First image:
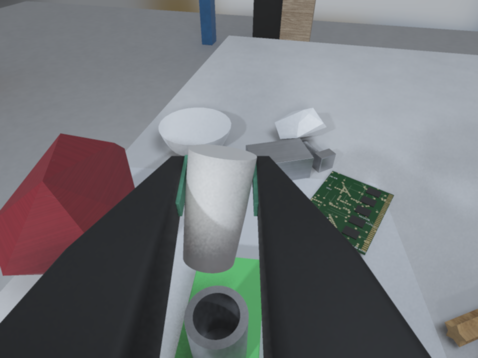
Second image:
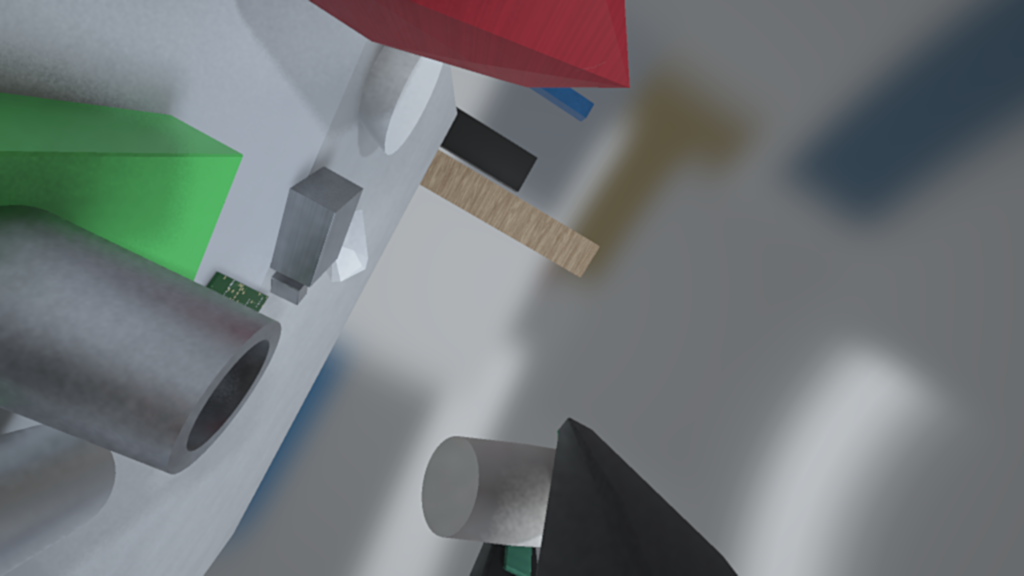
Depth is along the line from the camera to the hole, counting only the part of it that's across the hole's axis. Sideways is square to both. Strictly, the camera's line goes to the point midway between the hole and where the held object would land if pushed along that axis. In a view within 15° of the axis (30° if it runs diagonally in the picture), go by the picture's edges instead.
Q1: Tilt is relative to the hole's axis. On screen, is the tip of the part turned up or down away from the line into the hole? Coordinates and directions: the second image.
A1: down
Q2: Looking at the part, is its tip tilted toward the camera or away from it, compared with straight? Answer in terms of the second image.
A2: toward
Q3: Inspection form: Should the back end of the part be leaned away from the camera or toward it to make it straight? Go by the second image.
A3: The back end should be leaned 23° toward the camera.
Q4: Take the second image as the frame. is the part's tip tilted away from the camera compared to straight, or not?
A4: no
